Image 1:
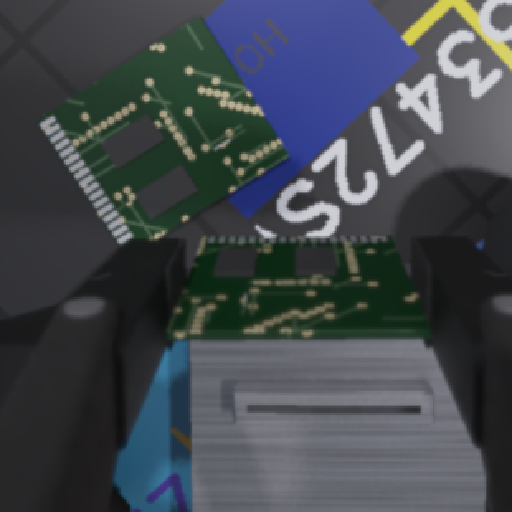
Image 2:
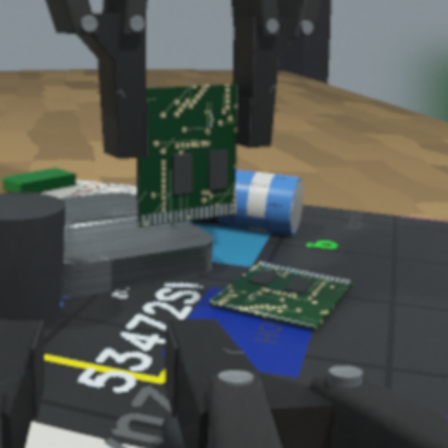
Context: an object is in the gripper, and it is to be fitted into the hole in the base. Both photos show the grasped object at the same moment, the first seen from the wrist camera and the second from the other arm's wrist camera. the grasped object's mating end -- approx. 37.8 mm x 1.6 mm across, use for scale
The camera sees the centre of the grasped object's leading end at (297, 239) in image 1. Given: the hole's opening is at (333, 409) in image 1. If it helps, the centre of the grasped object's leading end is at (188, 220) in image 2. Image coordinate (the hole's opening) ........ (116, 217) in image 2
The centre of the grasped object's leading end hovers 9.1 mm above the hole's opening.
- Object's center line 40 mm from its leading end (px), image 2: (188, 101)
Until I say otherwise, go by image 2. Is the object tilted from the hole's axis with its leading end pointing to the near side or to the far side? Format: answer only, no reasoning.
Near side
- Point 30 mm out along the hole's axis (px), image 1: (341, 488)
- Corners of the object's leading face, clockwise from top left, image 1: (203, 236), (391, 235), (391, 243), (203, 244)
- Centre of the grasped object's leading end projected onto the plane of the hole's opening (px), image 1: (297, 228)
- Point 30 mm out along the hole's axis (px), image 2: (116, 140)
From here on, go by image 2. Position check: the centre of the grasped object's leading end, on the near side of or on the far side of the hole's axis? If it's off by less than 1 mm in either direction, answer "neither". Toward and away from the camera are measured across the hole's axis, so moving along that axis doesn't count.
Near side
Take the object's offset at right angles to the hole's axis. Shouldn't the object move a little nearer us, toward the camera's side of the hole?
No
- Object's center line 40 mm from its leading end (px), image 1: (299, 321)
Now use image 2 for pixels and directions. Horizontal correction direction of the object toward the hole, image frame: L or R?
L
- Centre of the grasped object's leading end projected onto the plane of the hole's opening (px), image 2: (187, 245)
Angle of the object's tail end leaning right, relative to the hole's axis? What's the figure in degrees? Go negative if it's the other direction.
-2
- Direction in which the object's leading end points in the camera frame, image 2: [0.02, 0.97, 0.26]
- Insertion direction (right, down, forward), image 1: [0.00, -0.12, 0.99]
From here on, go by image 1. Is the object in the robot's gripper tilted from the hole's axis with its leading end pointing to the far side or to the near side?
Near side
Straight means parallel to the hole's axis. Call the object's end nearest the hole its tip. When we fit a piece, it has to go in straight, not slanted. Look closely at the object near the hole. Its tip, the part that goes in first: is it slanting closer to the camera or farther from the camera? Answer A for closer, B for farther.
A
